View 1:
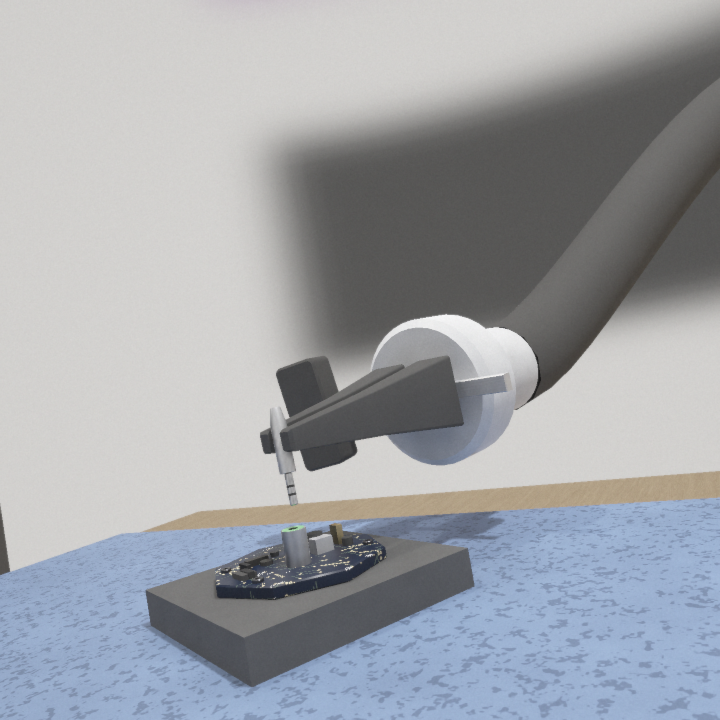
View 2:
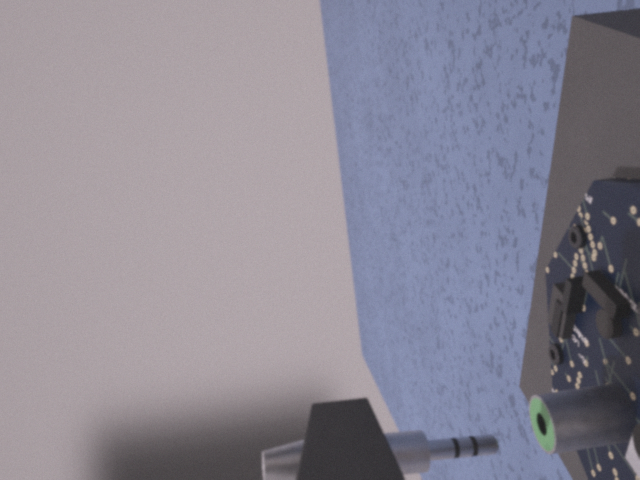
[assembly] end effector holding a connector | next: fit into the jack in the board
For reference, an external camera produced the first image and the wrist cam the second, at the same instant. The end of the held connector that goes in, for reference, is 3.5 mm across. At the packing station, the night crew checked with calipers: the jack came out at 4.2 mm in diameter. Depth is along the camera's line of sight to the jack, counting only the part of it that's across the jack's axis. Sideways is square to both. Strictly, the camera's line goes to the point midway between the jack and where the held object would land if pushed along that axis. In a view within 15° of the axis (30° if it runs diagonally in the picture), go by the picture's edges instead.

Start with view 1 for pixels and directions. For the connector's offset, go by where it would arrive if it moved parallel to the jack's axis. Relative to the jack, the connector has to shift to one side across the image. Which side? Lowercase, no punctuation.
left

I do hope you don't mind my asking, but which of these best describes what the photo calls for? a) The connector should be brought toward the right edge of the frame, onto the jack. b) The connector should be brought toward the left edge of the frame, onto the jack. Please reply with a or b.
b

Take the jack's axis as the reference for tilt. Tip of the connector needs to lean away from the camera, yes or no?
Yes

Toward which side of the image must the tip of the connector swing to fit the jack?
Left

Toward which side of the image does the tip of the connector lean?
Right
